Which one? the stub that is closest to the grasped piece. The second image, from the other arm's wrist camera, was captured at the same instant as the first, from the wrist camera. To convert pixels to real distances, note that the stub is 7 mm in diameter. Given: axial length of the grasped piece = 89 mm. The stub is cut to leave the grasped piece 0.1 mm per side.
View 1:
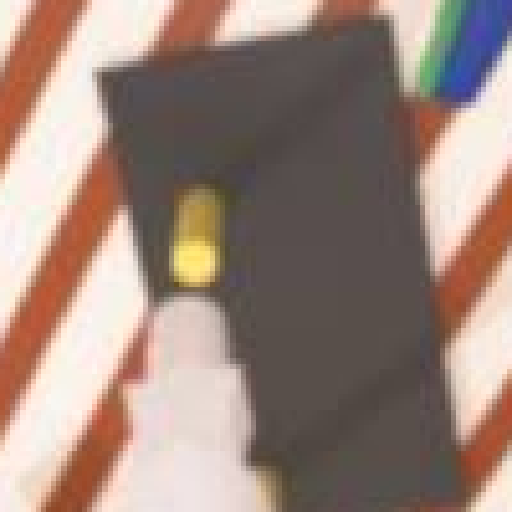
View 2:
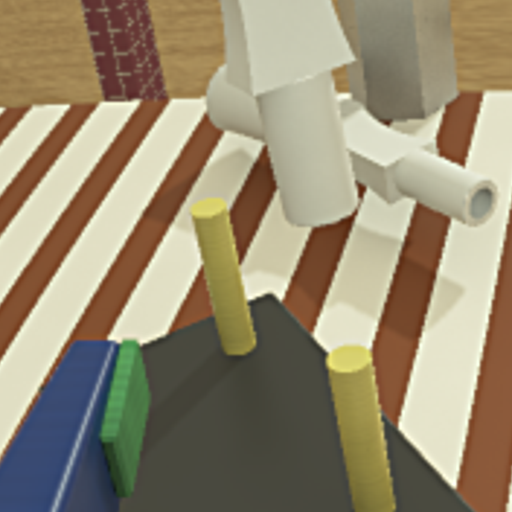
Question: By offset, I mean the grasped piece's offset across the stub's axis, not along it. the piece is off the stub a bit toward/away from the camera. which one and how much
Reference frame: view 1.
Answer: away, 1.8 mm
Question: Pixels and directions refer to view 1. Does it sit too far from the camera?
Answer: Yes.
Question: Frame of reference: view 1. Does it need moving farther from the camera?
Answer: No.
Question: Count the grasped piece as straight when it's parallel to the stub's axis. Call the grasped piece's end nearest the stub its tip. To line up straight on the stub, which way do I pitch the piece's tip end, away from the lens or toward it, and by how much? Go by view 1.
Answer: Away from the lens, 8°
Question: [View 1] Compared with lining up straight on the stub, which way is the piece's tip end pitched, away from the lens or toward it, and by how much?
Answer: Toward the lens, 8°
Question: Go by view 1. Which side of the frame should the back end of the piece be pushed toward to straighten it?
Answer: Left
